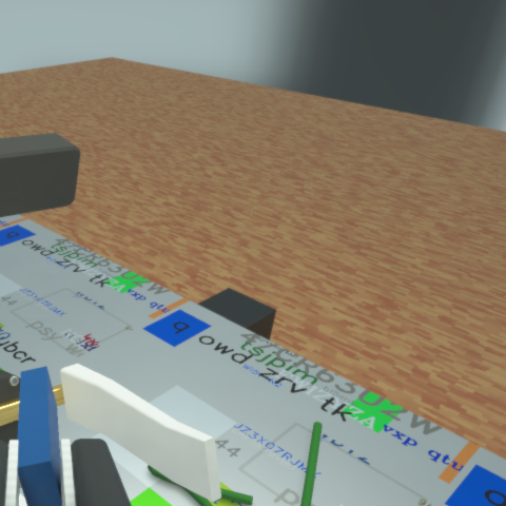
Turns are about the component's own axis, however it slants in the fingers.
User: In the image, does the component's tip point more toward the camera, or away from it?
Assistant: Away

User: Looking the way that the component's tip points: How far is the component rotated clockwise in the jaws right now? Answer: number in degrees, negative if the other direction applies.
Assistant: -13

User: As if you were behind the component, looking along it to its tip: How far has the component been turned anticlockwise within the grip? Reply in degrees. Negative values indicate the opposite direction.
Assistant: 13

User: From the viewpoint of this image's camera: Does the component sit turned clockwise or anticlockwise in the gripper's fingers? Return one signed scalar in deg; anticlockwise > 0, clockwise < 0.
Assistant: 13
